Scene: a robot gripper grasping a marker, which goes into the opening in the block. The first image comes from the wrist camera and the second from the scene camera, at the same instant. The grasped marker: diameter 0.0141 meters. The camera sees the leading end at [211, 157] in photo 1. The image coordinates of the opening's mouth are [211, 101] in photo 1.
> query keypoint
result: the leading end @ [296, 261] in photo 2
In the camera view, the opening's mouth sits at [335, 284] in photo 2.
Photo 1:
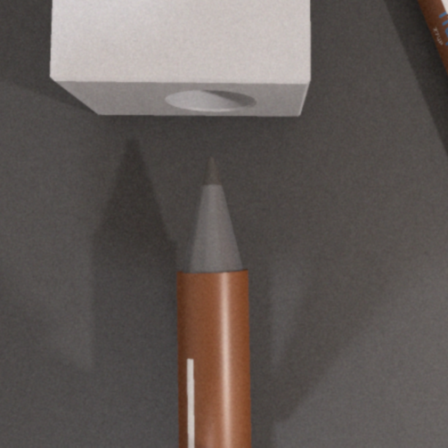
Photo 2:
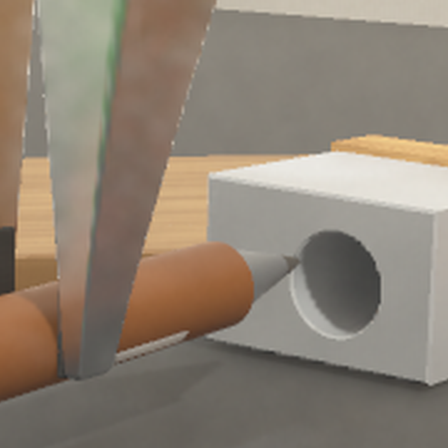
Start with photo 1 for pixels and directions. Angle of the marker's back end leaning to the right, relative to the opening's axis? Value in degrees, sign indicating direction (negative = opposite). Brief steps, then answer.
Leading end at [211, 157]
50 mm back along its center line: [214, 410]
If it were straight, that would be at [208, 411]
The difference has a component of 6.3 px to the right
At about 5.15 px/mm, that's 6.3 / 5.15 = 1.2 mm
Its back end leans asin(1.2 / 50) = 1° that way, so its leading end points to the left
=> 1

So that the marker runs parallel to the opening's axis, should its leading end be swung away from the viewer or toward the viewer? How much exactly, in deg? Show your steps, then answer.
If it were straight, the marker would be seen about 82° from end-on
It's seen about 83° from end-on
Its back end leans 83 - 82 = 1° away from the viewer, so its leading end points toward the viewer
=> Away, 1 degree

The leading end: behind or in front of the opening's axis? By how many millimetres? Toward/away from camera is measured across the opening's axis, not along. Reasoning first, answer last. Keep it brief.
Photo 1: leading end at [211, 157], opening at [211, 101]
Photo 2: leading end at [296, 261], opening at [335, 284]
Let g be the gap along the axis, d the offset away from photo 1's camera, and s the offset to the right in photo 1
s ≈ 0.0 mm
In photo 1 it looks 11.2 mm out along the axis: 0.97 g + 0.23 d = 11.2
In photo 2 it looks -5.5 mm across the axis (down is positive): 0.89 d + 0.45 s = -5.5
Solving: g = 13.0 mm, d = -6.2 mm
=> In front, 6.2 mm
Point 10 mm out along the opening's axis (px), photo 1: [211, 147]
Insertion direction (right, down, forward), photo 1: [0.00, -1.00, 0.08]
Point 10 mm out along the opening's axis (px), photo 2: [302, 293]
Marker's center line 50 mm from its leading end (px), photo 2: [109, 316]
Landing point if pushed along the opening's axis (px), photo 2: [339, 250]
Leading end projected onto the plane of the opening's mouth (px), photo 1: [211, 94]
